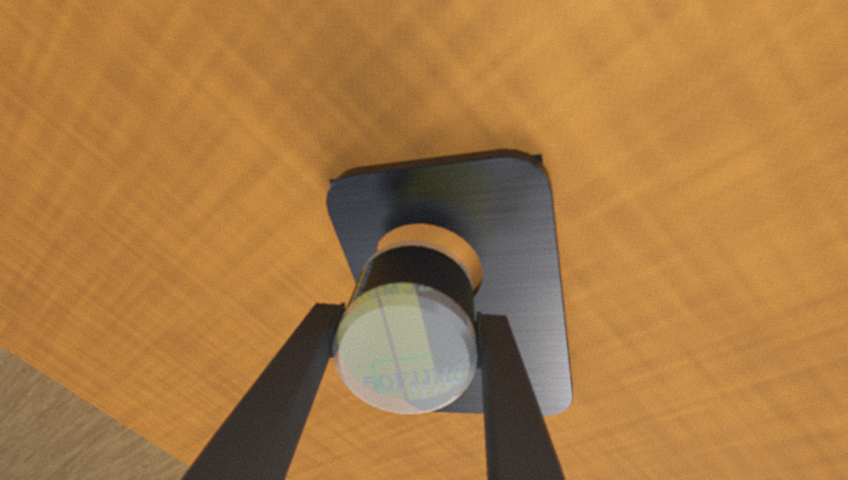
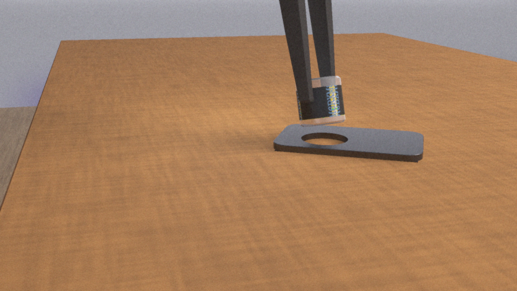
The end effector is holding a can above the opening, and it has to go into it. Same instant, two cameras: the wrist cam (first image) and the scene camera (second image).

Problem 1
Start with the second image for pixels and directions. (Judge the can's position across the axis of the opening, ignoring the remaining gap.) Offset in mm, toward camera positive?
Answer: 1 mm
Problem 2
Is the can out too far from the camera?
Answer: No
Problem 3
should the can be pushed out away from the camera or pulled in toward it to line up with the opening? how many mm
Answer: pushed out away from the camera, 1 mm
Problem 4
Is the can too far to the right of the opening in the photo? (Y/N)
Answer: N
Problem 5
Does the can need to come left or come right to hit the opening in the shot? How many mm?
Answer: Right, 2 mm
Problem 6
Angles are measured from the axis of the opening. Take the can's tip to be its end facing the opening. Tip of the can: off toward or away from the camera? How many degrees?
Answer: Toward, 12°
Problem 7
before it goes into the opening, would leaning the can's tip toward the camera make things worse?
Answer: yes
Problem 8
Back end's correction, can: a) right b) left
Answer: a
